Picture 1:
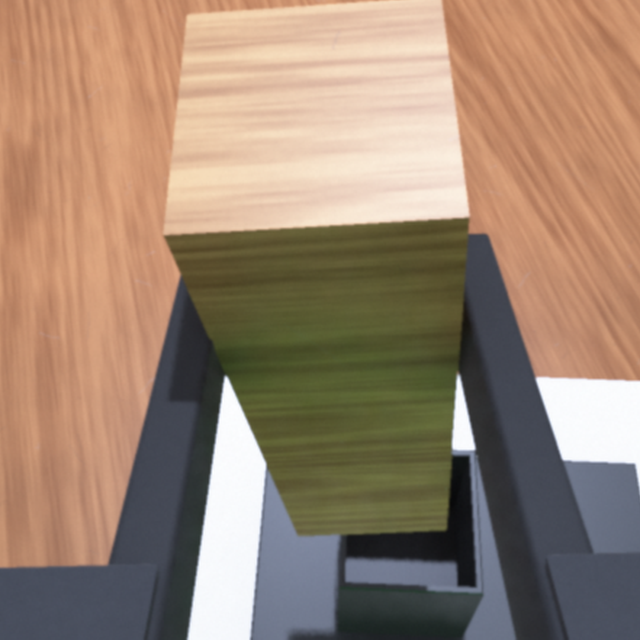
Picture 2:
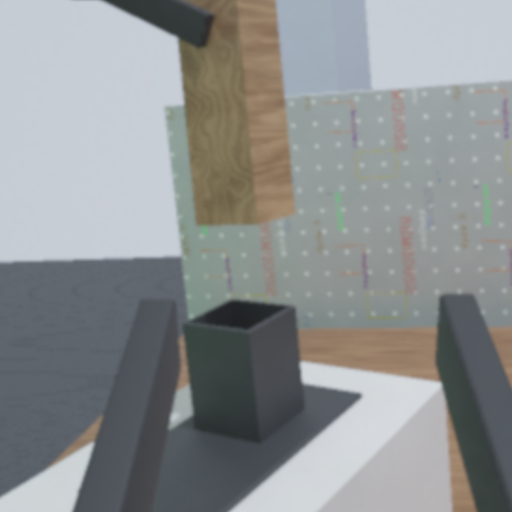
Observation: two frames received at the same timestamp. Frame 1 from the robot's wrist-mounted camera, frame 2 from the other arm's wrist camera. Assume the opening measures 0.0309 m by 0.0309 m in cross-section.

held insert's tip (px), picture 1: (368, 457)
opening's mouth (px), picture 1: (410, 515)
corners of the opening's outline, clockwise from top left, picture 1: (349, 450), (470, 455), (477, 587), (344, 582)
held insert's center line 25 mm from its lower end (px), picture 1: (362, 416)
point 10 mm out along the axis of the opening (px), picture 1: (412, 502)
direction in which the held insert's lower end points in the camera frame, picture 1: [0.07, 0.61, 0.79]
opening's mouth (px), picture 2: (239, 313)
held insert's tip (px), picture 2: (246, 220)
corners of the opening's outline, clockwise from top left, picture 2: (187, 322), (232, 299), (290, 305), (248, 330)
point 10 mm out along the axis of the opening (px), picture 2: (237, 290)
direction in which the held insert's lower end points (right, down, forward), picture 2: [0.09, 0.99, 0.08]
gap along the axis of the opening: 37.6 mm
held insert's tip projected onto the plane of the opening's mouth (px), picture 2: (255, 305)
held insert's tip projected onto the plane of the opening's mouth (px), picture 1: (364, 513)
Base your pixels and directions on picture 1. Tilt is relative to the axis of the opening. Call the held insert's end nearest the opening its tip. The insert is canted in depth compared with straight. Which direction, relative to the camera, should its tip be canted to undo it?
Toward the camera
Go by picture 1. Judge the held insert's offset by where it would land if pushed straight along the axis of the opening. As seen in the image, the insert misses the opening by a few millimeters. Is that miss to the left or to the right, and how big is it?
To the left, 11.1 mm
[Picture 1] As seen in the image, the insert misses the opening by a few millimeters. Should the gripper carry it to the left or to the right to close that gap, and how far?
To the right, 11.1 mm
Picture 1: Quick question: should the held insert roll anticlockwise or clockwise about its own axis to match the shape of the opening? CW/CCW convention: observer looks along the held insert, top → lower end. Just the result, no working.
clockwise
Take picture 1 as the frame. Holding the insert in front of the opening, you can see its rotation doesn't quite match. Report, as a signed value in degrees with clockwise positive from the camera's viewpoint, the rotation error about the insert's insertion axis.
-4 degrees
